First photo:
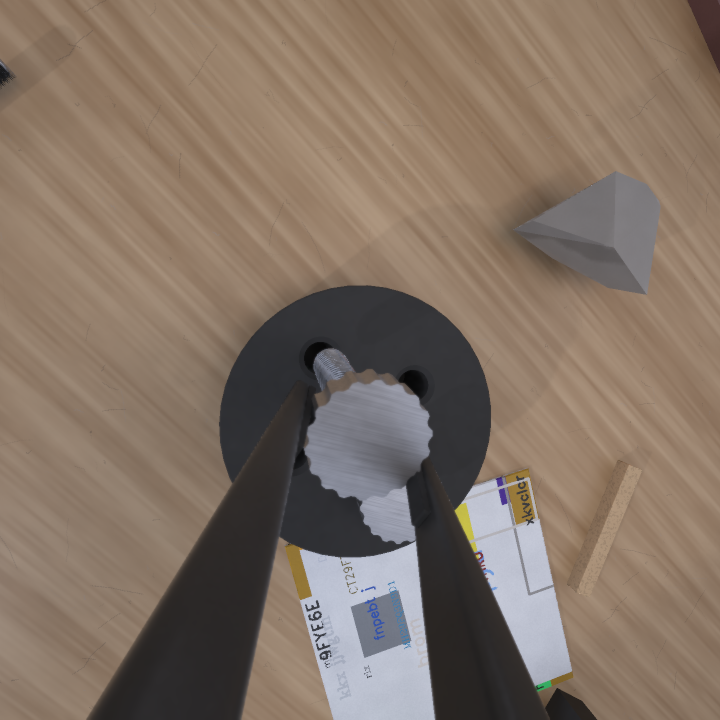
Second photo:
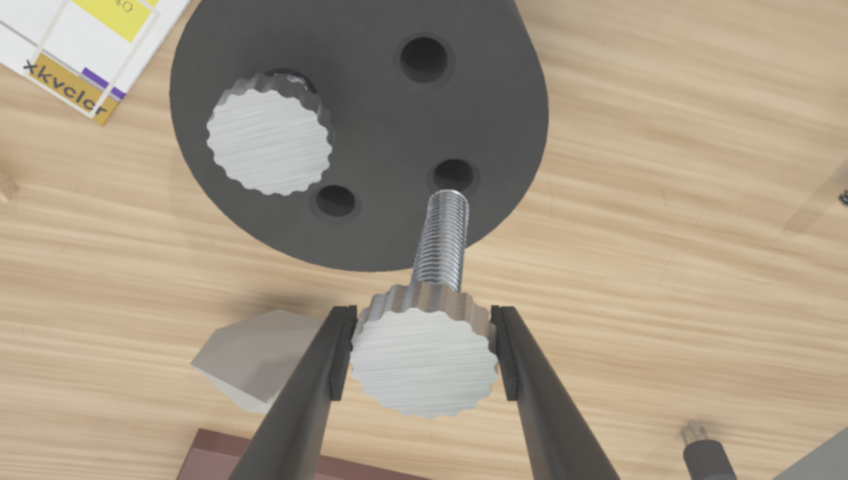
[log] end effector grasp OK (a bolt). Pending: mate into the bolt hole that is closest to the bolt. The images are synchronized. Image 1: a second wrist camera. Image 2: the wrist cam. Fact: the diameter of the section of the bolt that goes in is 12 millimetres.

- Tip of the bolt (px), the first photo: (330, 364)
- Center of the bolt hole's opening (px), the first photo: (321, 358)
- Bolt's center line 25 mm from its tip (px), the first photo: (341, 387)
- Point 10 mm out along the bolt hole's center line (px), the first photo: (323, 360)
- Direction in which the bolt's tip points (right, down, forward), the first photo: [-0.20, -0.26, 0.94]
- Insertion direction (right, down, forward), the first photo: [-0.17, -0.07, 0.98]
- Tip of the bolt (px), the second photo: (448, 206)
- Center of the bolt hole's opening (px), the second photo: (453, 180)
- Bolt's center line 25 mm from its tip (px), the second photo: (440, 255)
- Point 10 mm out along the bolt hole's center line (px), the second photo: (455, 200)
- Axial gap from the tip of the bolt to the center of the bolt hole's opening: 13.0 mm
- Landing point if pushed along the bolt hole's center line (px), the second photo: (446, 180)
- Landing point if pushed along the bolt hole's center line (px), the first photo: (326, 361)
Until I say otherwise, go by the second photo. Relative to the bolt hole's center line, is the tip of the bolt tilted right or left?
Right
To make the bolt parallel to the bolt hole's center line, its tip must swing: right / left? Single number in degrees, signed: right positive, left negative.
-7
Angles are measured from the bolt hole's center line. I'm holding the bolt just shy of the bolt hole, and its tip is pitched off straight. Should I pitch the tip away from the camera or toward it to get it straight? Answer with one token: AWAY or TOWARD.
TOWARD
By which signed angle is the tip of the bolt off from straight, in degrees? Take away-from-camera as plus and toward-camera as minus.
+9°
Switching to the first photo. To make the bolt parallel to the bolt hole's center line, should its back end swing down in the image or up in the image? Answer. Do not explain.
Up
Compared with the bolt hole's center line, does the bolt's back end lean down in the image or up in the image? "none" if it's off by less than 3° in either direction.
Down
